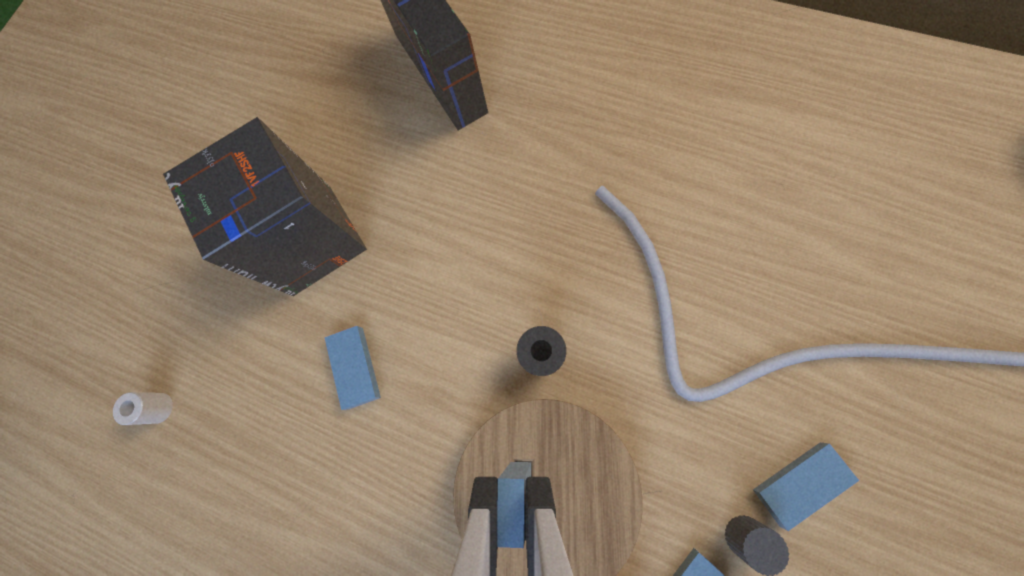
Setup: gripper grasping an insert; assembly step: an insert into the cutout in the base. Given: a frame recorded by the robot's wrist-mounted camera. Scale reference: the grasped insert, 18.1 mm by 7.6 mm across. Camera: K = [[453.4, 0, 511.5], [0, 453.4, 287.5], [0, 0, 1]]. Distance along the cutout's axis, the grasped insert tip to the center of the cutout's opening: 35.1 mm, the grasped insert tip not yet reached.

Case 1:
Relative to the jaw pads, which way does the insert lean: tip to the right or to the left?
Right
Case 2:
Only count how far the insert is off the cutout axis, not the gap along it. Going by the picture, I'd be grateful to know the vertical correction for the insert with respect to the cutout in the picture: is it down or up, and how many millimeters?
Down, 4 mm
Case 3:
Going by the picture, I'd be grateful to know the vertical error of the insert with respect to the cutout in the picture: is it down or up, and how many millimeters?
Up, 4 mm
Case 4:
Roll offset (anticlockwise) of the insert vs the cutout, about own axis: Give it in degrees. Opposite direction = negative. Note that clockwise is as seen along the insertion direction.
0
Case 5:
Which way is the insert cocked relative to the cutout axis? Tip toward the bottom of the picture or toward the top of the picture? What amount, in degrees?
0°
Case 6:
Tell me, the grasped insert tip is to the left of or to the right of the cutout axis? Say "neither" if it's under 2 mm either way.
neither
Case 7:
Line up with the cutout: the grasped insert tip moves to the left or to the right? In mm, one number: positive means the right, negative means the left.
-2
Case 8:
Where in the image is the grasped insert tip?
(520, 488)
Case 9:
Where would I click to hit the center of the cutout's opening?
(523, 483)
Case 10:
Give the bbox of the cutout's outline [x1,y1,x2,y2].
[514, 460, 532, 506]
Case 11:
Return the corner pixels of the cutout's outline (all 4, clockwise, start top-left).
(514, 460), (532, 461), (532, 506), (514, 506)
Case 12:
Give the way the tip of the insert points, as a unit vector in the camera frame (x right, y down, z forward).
[0.09, 0.24, 0.97]
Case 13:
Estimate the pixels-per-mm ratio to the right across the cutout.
2.3
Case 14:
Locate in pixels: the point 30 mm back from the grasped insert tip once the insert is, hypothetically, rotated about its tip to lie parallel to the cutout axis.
(513, 506)
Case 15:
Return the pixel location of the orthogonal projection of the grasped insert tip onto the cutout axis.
(516, 499)
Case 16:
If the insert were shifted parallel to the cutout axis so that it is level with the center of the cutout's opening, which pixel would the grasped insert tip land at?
(526, 473)
